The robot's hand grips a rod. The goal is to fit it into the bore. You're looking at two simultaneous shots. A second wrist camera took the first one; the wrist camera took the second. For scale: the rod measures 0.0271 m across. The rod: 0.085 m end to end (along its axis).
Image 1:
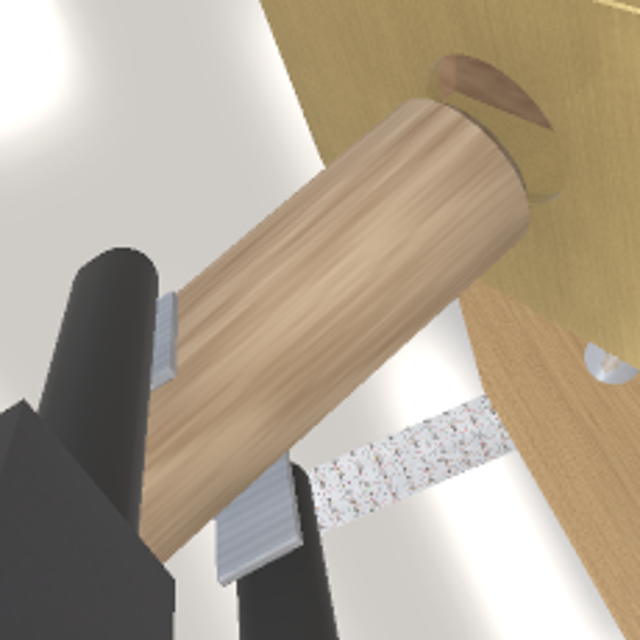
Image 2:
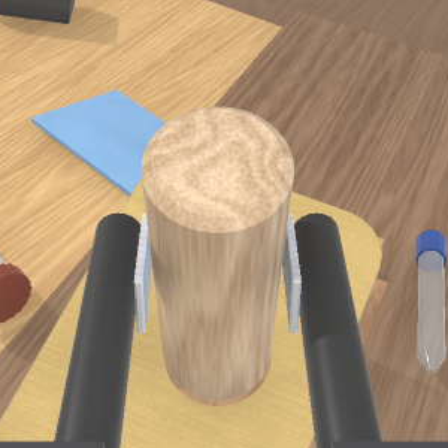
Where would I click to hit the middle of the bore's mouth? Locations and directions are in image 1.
[493, 131]
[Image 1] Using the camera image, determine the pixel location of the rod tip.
[467, 165]
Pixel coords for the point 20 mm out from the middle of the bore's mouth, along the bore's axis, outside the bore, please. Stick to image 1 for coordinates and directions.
[400, 211]
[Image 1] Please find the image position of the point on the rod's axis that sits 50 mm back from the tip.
[222, 380]
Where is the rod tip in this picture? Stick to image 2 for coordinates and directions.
[216, 352]
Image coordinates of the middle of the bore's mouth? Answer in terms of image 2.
[217, 355]
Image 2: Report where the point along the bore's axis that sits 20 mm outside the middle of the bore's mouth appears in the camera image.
[217, 321]
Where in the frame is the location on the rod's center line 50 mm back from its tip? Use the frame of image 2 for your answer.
[217, 256]
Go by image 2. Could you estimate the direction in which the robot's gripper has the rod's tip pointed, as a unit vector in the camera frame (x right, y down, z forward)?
[0.00, 0.50, 0.86]
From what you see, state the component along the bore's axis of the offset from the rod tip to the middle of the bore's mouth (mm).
8 mm
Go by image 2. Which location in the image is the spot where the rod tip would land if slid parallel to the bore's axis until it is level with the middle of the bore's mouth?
[216, 365]
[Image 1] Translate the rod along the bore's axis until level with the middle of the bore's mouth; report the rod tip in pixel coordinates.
[505, 132]
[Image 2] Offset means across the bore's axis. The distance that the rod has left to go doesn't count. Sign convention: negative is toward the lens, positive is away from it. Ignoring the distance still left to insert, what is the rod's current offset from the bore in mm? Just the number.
-3
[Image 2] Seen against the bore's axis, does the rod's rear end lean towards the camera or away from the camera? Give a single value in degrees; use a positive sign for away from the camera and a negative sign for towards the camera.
-1
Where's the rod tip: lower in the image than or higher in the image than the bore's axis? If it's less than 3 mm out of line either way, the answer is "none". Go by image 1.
none
